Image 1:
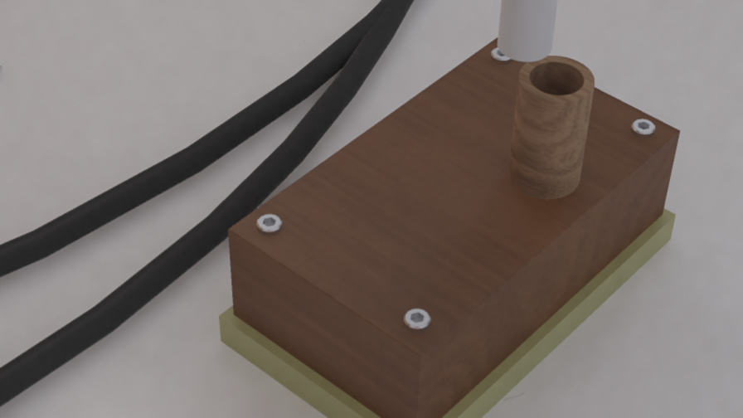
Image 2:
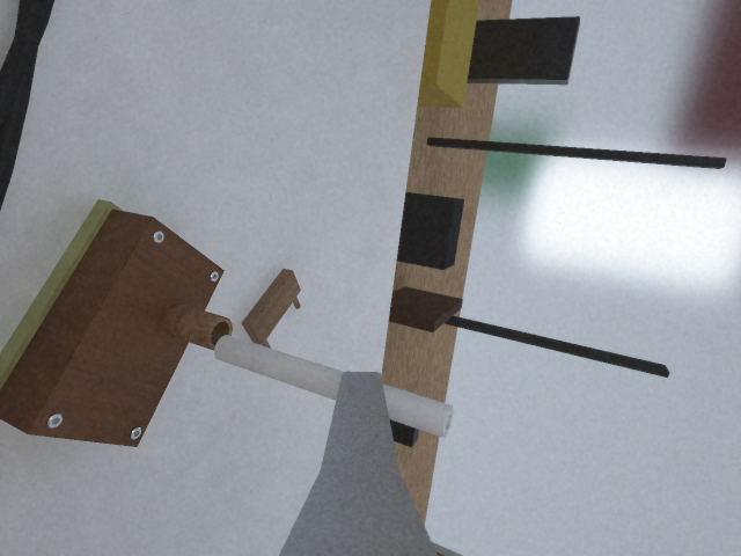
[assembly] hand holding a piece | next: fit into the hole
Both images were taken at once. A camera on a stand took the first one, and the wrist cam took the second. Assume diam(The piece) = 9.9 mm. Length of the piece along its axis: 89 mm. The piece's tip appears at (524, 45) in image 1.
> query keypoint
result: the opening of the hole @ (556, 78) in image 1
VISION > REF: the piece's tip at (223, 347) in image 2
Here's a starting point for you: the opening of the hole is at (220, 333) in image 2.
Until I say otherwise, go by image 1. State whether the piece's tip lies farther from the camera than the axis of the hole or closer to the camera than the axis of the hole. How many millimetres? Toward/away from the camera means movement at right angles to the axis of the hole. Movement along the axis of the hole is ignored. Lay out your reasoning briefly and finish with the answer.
Image 1: leading end at (524, 45), hole at (556, 78)
Image 2: leading end at (223, 347), hole at (220, 333)
Let g be the gap along the axis, d the offset away from image 1's camera, and s the offset to the right in image 1
s ≈ -6.5 mm
In image 1 it looks 5.2 mm out along the axis: 0.8 g + 0.61 d + 0.01 s = 5.2
In image 2 it looks 4.5 mm across the axis (down is positive): -0.9 d - 0.43 s = 4.5
Solving: g = 8.0 mm, d = -1.9 mm
Answer: 1.9 mm closer
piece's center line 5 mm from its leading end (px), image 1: (527, 22)
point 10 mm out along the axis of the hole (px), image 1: (562, 34)
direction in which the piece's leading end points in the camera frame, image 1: [-0.02, 0.73, 0.68]
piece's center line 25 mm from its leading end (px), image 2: (276, 365)
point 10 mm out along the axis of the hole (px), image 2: (239, 340)
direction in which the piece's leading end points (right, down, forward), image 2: [-0.90, -0.19, 0.39]
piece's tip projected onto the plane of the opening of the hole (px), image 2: (208, 342)
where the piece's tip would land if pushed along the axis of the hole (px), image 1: (520, 80)
